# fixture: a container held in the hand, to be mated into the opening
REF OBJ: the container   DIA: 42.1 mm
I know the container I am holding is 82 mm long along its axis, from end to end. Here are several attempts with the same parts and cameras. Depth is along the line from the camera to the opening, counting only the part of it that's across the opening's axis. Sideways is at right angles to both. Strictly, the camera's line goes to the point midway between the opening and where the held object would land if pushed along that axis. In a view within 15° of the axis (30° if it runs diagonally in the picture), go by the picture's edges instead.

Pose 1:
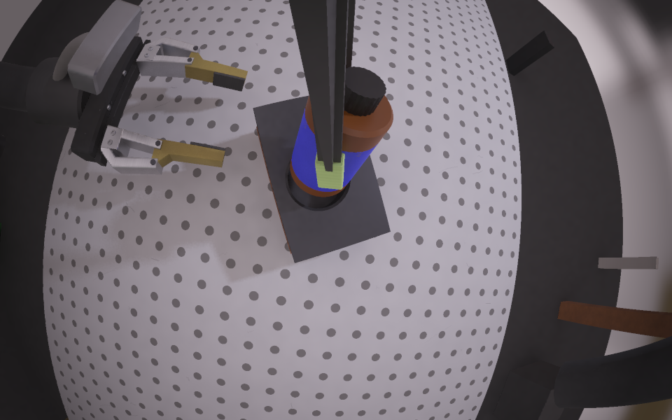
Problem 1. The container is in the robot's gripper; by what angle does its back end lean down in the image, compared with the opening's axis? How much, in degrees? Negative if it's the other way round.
-20
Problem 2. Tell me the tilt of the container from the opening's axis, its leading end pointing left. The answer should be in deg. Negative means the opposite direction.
5
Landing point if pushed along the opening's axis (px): (317, 172)

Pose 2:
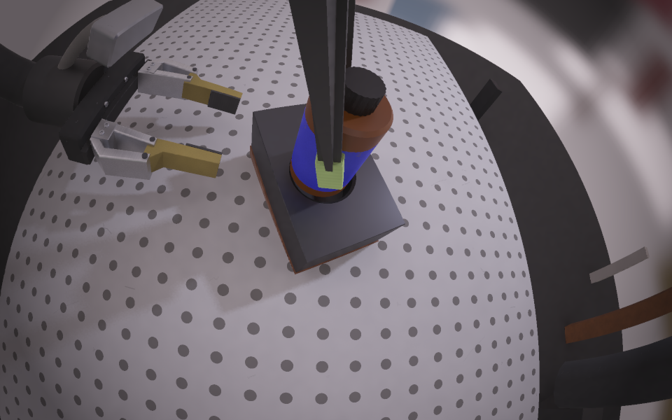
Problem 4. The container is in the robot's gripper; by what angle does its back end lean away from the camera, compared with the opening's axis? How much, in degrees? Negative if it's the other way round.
-1
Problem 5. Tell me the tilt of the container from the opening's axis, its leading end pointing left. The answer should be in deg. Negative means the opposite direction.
0
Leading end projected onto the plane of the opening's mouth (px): (319, 170)

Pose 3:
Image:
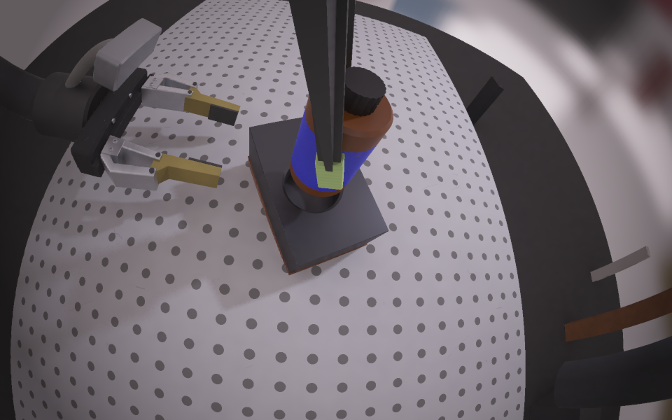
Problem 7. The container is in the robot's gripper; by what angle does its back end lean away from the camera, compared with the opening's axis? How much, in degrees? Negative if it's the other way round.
0
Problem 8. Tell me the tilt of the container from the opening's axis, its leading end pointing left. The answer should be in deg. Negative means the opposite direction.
0
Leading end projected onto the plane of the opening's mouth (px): (313, 183)

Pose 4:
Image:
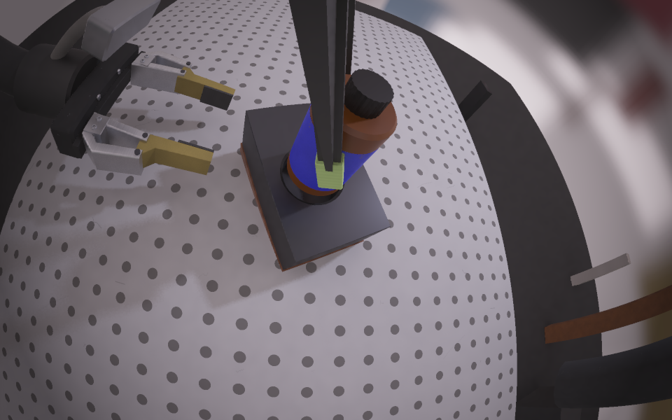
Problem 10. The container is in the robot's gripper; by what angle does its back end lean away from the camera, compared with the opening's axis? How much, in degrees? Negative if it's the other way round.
0
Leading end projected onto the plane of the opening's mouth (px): (313, 173)

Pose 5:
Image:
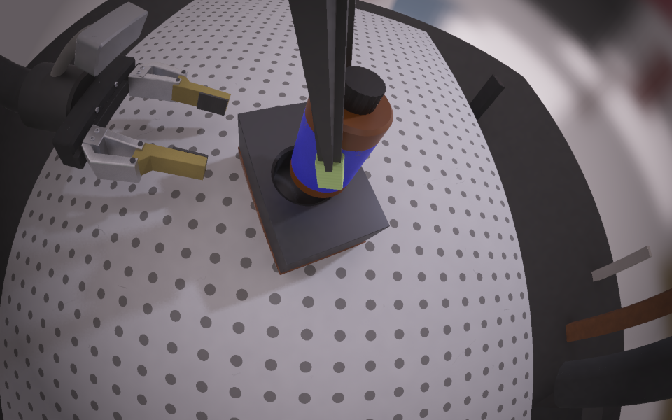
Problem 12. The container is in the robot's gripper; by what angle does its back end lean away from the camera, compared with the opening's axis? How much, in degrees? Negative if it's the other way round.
1
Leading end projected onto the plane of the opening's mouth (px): (318, 173)

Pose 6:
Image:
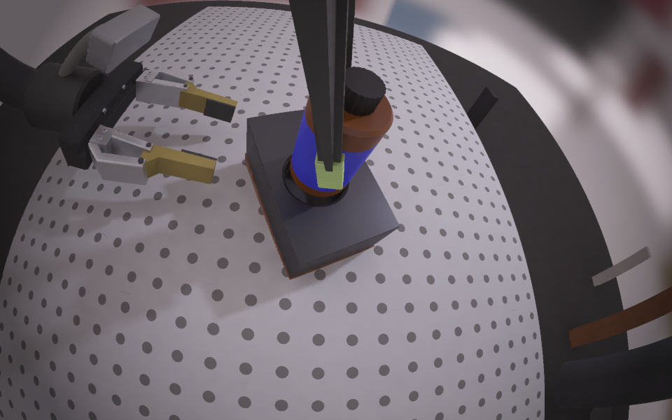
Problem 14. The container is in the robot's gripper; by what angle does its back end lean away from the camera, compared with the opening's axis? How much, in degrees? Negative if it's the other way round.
-4
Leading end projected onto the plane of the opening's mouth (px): (318, 173)

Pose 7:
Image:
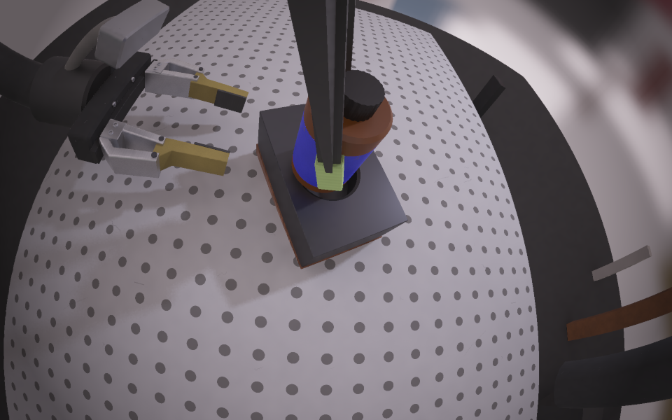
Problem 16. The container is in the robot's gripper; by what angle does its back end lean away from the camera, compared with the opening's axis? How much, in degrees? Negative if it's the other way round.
-5
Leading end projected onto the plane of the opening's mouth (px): (319, 168)

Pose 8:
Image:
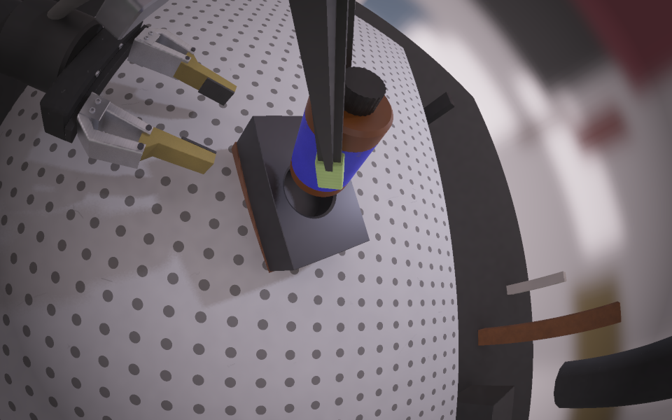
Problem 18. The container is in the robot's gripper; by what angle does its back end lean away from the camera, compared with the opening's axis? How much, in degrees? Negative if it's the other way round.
-12
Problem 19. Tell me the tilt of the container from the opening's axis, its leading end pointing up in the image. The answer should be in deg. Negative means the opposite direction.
-16
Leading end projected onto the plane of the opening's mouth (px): (303, 181)
